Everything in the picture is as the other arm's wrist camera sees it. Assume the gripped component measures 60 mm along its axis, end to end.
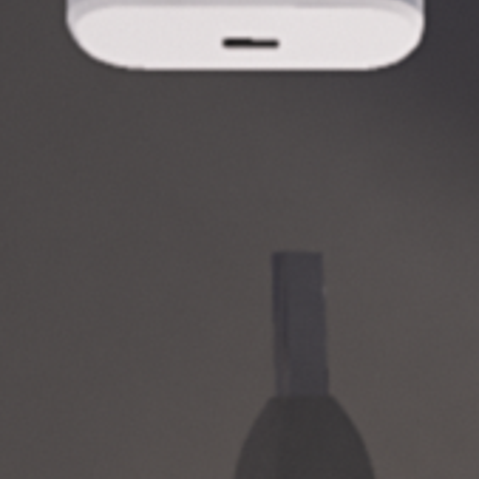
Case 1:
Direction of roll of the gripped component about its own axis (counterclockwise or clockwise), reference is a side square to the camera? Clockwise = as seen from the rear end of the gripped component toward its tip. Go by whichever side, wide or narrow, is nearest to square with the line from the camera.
Clockwise
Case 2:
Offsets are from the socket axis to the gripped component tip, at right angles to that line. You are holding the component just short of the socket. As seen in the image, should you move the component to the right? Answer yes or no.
No
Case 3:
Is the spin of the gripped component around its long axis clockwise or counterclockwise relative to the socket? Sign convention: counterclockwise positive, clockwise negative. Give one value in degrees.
-32.0
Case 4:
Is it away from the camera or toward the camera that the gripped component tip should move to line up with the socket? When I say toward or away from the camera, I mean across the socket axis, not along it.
Toward
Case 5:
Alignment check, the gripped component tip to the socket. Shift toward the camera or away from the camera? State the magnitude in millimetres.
Toward, 4 mm
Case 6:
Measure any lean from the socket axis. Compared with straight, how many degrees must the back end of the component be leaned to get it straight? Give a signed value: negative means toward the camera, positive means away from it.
-3.9°
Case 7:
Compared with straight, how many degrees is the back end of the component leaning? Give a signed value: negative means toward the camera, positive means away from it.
+3.9°
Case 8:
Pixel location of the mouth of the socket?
(250, 43)
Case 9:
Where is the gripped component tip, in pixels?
(297, 252)
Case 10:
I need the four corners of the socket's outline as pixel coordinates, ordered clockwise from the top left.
(222, 38), (277, 38), (277, 49), (223, 48)
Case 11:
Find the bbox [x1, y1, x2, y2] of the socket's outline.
[222, 38, 277, 49]
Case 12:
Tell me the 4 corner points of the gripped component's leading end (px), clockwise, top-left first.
(268, 253), (281, 249), (326, 252), (312, 256)
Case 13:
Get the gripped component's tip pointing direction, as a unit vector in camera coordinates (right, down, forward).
[-0.04, -0.99, 0.11]
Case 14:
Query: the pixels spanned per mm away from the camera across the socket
3.3
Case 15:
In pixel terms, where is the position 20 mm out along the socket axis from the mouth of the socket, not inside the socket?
(251, 208)
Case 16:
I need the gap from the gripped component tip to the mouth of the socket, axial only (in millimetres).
24 mm
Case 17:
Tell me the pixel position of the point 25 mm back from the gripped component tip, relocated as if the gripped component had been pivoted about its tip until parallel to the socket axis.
(299, 467)
